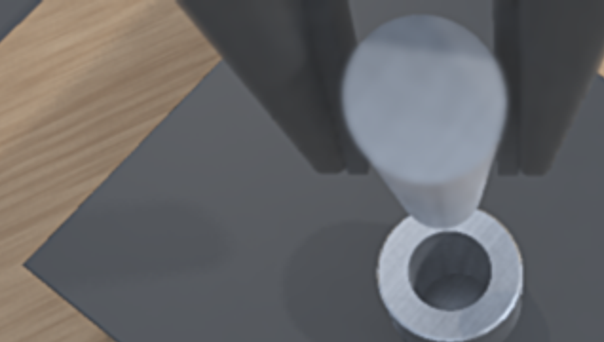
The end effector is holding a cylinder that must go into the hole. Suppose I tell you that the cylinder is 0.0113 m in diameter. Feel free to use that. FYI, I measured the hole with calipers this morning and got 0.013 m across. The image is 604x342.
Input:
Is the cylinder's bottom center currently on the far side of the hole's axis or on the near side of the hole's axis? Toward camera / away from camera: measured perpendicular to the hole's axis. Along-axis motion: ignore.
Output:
far side
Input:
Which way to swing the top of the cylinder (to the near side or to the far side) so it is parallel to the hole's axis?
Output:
far side
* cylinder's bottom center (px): (440, 186)
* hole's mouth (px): (449, 270)
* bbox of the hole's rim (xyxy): [407, 230, 492, 311]
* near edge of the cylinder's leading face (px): (447, 228)
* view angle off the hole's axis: 20°
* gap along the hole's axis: 17.0 mm
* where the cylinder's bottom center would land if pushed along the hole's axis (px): (448, 235)
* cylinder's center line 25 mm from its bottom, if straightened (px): (422, 87)
